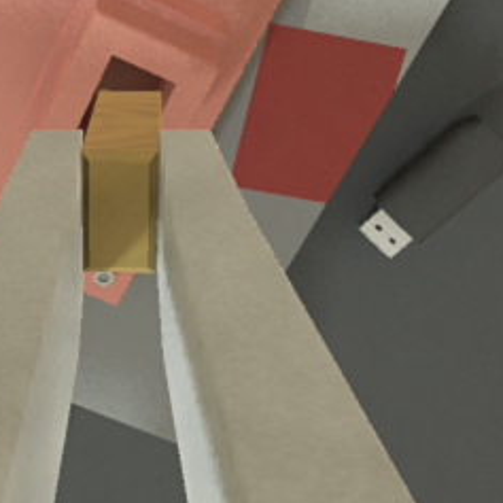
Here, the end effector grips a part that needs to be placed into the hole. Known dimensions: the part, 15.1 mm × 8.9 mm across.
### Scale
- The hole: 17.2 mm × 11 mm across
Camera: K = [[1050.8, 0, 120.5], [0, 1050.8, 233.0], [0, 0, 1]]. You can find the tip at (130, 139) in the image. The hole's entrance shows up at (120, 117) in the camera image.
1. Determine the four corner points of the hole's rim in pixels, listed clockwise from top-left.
(112, 54), (176, 84), (129, 177), (66, 150)

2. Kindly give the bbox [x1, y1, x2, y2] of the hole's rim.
[66, 54, 176, 177]

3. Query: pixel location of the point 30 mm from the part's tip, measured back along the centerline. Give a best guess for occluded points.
(120, 204)

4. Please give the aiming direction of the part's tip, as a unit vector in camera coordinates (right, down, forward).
[0.05, -0.35, 0.94]

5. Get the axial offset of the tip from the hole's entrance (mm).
10.1 mm

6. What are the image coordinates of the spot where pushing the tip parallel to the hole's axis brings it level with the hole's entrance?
(130, 117)

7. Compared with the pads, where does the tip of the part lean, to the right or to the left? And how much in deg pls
Right, 3°

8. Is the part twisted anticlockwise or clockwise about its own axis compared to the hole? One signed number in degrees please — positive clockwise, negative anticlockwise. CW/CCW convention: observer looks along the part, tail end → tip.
-25

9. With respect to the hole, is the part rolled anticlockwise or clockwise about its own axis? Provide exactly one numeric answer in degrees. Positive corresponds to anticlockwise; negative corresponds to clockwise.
25

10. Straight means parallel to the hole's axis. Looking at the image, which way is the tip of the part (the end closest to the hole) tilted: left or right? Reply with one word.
right

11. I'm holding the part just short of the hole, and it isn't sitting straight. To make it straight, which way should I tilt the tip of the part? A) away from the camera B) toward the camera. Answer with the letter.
B

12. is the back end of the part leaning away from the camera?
no
